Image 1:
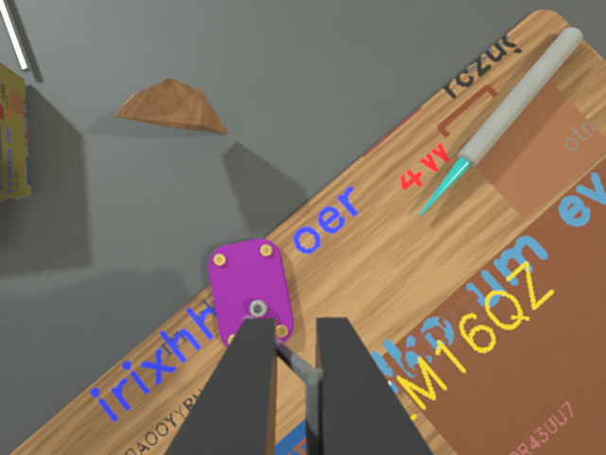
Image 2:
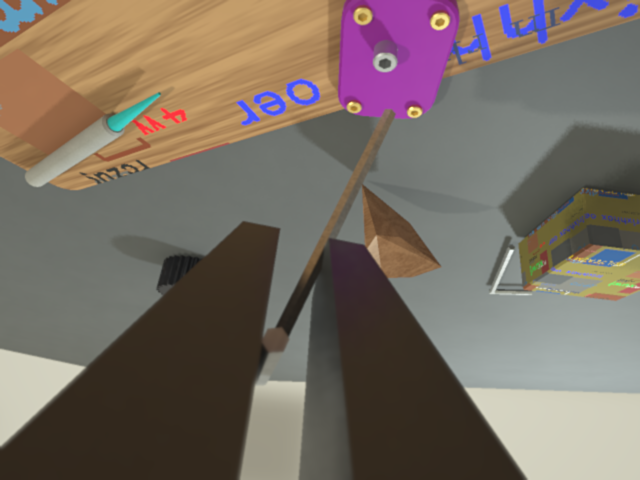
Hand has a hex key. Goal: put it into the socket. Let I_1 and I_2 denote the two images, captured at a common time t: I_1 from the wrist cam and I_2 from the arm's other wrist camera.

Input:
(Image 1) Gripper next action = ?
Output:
Tilt the hex key's back end 18.2° left and 2.6° up in the image, pivoting on its leading end. Roll it 10.6° counterclockwise, as seen from its back end. Shift the hex key 0.0013 m right and 0.0019 m up in the image. Then push it straight in.
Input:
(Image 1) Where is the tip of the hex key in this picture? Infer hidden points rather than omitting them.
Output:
(247, 319)
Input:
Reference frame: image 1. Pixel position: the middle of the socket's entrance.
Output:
(257, 308)
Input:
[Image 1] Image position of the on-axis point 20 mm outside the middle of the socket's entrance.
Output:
(250, 314)
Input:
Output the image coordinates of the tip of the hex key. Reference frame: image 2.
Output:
(389, 113)
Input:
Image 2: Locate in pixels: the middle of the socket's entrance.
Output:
(385, 63)
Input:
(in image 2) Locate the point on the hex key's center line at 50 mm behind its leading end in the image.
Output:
(307, 279)
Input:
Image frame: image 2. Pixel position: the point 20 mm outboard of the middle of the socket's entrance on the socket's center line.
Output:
(381, 121)
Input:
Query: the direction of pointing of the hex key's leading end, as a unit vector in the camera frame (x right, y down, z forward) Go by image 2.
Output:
[0.39, -0.78, 0.48]
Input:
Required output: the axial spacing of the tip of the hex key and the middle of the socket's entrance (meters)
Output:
0.0186 m
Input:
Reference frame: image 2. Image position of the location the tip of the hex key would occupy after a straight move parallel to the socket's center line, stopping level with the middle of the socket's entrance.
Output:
(392, 59)
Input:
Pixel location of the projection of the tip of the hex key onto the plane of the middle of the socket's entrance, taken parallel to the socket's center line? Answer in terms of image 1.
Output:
(254, 313)
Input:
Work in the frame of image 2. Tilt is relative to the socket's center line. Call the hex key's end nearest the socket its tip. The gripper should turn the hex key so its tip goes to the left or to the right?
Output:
So the tip goes to the left.
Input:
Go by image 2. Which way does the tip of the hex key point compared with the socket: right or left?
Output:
Right
